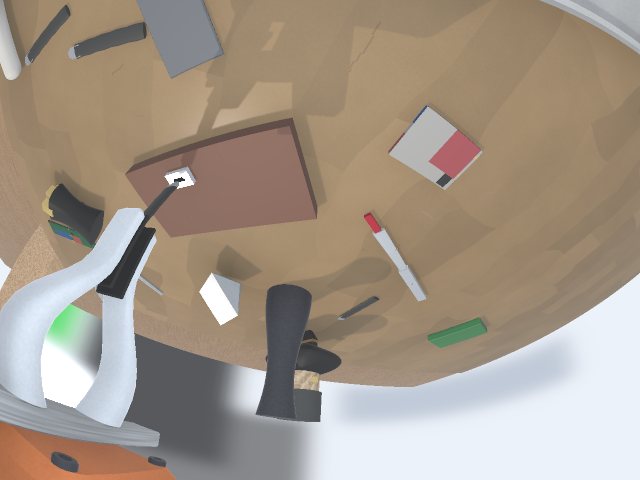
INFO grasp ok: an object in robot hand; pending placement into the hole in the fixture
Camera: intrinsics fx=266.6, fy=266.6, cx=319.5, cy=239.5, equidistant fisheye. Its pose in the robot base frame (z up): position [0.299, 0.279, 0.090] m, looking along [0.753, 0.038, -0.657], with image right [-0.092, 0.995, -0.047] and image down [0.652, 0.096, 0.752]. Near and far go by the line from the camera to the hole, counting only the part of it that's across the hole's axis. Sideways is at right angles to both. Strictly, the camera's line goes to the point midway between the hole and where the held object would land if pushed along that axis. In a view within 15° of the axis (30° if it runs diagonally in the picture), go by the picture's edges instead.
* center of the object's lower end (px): (176, 182)
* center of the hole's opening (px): (178, 180)
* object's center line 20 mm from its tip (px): (151, 209)
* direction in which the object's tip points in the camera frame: [0.03, -0.63, 0.77]
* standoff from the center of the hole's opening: 3 mm
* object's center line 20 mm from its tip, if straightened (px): (153, 217)
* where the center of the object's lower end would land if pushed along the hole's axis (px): (179, 177)
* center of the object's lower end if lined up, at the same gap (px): (175, 185)
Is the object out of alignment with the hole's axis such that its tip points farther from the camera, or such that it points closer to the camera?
farther
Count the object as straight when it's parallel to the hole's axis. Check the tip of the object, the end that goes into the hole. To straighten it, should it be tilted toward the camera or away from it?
Toward the camera
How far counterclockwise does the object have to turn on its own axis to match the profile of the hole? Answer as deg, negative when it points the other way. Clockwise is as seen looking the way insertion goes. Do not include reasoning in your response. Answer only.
1
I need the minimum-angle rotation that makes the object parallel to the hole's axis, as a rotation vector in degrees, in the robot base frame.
[0, 10, 0]
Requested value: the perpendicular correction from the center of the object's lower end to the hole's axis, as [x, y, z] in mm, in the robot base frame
[1.4, -0.7, 0.0]
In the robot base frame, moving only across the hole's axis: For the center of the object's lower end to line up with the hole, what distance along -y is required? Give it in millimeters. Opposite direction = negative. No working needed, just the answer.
1
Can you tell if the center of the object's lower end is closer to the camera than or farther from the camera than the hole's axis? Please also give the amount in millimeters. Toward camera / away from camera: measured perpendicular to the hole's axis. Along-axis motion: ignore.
closer, 2 mm
